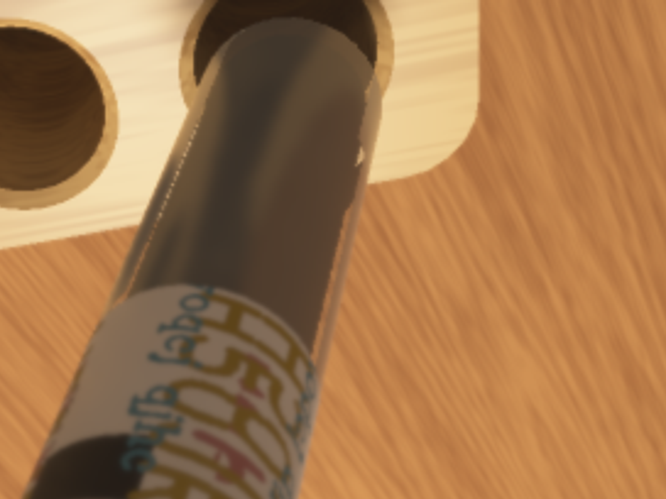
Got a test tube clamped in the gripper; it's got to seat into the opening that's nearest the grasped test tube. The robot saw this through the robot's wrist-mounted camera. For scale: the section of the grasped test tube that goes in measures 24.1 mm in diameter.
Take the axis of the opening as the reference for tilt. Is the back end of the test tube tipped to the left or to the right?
left

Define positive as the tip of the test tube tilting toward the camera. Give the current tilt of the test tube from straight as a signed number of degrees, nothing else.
-3

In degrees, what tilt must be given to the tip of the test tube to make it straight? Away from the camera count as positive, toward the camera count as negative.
-3°

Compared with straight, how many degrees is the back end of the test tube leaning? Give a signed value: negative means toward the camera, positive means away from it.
-3°
